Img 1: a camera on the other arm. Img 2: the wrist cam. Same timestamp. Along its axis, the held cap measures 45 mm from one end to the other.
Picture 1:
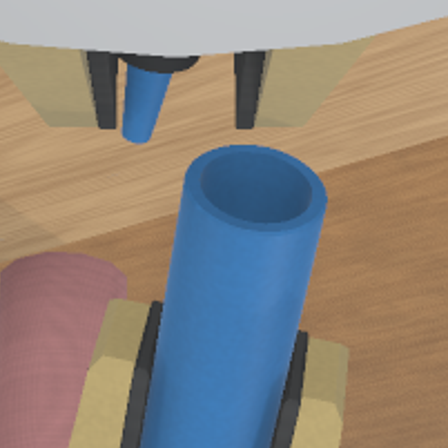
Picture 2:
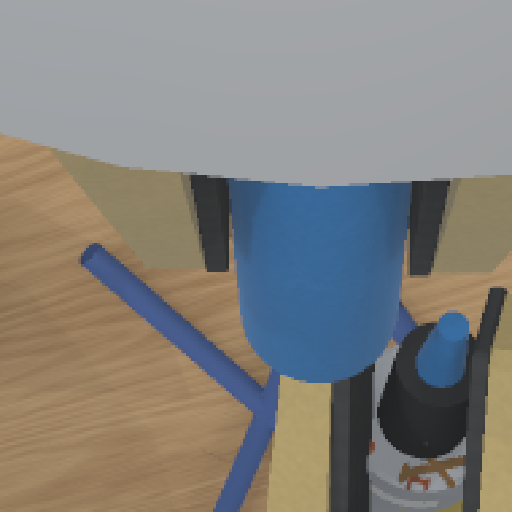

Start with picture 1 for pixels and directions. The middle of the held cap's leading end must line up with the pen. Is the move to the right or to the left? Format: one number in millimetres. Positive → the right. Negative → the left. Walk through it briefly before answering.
Leading end at (256, 186), pen at (136, 134)
Gap along the axis ≈ 2.9 mm
Pushed straight on, it lands at (262, 164)
Its miss has a component of 129.5 px to the right
Scale that way ≈ 10.35 px/mm
Offset = 129.5 / 10.35 = 12.5 mm
=> -12.5
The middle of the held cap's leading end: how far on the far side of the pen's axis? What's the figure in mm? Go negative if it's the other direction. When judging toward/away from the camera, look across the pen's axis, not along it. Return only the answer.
0.0
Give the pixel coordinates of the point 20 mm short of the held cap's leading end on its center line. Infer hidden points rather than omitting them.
(226, 335)
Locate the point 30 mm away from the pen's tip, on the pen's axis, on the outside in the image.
(91, 352)
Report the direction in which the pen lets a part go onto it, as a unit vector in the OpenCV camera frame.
[0.18, -0.77, -0.61]
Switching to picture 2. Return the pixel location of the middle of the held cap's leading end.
(318, 309)
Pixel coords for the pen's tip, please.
(453, 325)
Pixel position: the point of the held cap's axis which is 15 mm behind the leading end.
(319, 245)
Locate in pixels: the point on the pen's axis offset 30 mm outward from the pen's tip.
(498, 191)
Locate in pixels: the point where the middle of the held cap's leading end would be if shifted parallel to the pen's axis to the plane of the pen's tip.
(317, 320)
